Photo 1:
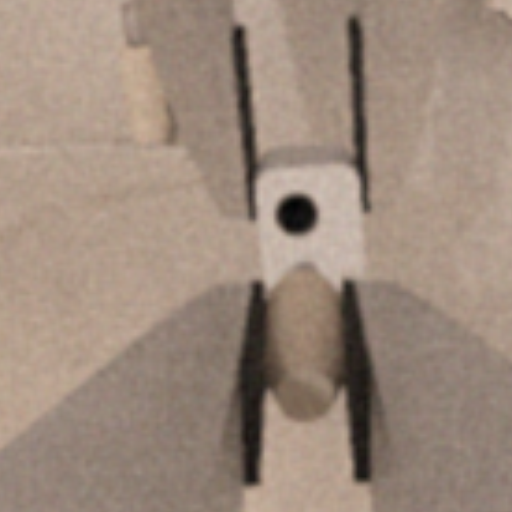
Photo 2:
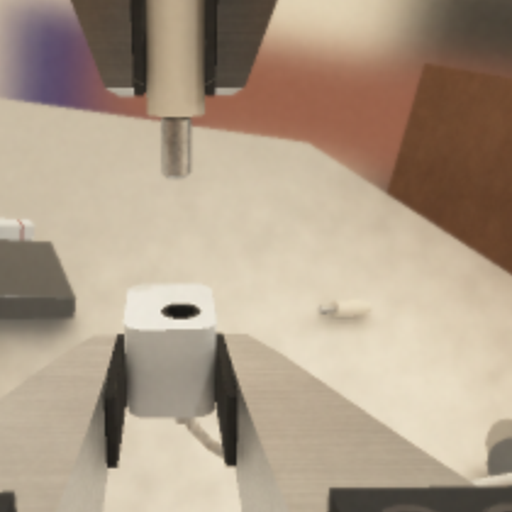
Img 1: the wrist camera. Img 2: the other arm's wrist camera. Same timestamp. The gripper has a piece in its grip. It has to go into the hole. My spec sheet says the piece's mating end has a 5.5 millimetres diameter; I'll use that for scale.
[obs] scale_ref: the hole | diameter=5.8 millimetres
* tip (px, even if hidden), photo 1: [303, 276]
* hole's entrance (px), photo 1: [296, 214]
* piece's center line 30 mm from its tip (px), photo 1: [304, 364]
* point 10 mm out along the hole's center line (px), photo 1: [296, 230]
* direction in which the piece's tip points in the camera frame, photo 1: [-0.02, -0.35, 0.94]
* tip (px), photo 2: [176, 177]
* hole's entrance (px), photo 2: [181, 311]
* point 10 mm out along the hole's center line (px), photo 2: [180, 262]
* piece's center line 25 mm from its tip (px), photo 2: [175, 25]
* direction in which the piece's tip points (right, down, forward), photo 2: [0.01, 0.91, 0.41]
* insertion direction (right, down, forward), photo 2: [0.01, 0.89, 0.45]
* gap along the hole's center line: 25.4 mm
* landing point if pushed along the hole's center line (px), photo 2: [176, 305]
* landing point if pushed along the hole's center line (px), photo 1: [302, 230]

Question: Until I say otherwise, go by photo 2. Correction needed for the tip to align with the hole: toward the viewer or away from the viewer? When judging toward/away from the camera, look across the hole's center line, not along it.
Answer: toward

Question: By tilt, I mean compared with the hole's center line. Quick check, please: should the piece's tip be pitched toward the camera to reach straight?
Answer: No

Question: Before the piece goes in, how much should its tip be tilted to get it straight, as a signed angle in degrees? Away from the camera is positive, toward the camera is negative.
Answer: +2.3°
